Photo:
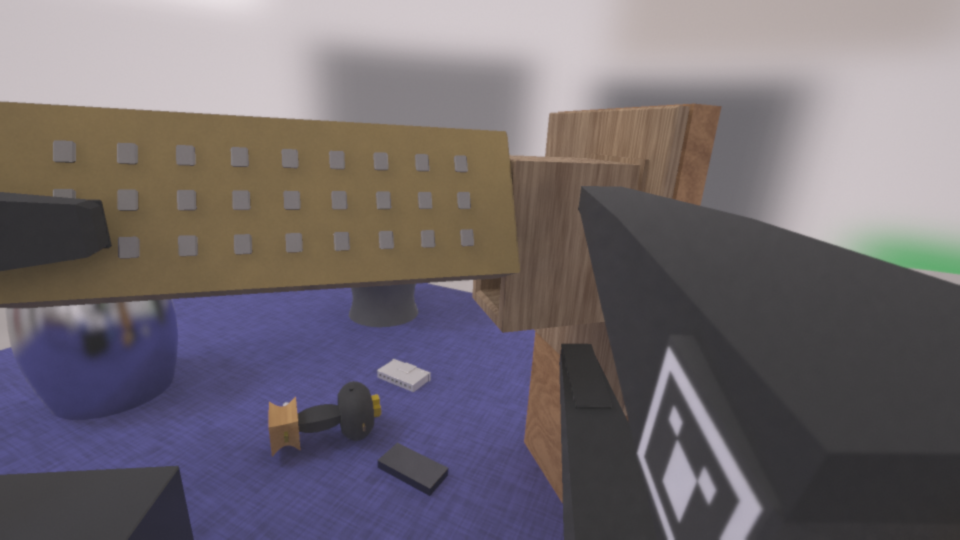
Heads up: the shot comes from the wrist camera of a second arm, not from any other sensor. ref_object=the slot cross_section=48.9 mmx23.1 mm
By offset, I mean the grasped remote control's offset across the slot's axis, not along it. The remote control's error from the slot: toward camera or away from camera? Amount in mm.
Toward camera, 14.7 mm.
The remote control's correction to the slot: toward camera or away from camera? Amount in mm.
Away from camera, 14.7 mm.
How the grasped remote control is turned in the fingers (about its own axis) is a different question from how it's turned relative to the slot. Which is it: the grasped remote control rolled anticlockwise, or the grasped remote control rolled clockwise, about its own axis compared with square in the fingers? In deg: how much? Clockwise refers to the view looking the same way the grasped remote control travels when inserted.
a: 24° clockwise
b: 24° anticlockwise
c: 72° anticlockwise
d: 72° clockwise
b
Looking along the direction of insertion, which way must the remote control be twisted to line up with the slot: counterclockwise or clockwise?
clockwise
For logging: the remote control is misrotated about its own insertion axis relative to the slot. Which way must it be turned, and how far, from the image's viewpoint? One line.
clockwise 24 degrees
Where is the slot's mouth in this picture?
[490, 240]
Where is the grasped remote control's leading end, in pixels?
[503, 208]
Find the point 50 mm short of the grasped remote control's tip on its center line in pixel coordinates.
[349, 209]
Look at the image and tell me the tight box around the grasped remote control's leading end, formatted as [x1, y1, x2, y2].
[488, 135, 520, 275]
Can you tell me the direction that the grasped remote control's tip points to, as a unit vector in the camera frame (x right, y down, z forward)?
[0.94, -0.05, 0.33]
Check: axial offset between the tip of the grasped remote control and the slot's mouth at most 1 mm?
Yes
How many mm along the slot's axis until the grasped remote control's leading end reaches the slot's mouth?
0.5 mm
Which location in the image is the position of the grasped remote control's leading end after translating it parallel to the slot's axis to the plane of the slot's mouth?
[504, 208]
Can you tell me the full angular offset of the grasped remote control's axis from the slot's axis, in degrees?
0°
